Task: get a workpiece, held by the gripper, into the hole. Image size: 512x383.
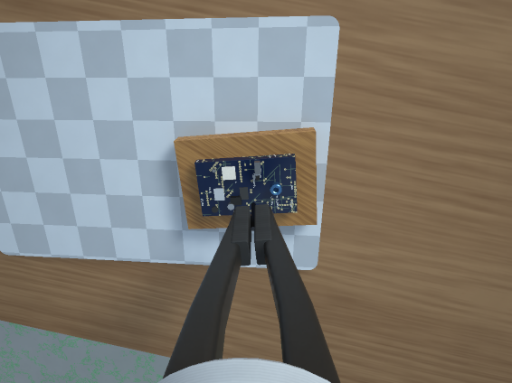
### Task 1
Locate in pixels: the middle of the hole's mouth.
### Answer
(276, 190)
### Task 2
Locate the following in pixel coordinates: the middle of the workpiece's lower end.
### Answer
(253, 204)
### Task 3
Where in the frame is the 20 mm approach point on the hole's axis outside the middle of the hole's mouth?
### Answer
(276, 202)
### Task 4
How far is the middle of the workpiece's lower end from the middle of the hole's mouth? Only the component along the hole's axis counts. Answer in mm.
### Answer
10.0 mm
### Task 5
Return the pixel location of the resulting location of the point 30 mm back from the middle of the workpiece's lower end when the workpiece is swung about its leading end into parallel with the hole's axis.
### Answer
(251, 226)
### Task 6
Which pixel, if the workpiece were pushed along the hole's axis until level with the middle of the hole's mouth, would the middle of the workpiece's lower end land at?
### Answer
(254, 198)
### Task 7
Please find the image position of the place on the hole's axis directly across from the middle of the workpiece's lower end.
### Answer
(276, 196)
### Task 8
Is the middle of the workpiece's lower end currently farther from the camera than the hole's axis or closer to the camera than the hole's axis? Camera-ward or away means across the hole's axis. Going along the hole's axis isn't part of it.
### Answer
Farther
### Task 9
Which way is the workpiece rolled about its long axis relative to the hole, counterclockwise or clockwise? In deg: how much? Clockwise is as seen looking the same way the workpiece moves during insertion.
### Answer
Can't tell exactly from this view: somewhere between 32 deg clockwise and 19 deg counterclockwise. A closer look or another angle would help.
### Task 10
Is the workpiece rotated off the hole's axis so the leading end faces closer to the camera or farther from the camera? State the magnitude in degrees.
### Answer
Farther, 1 deg
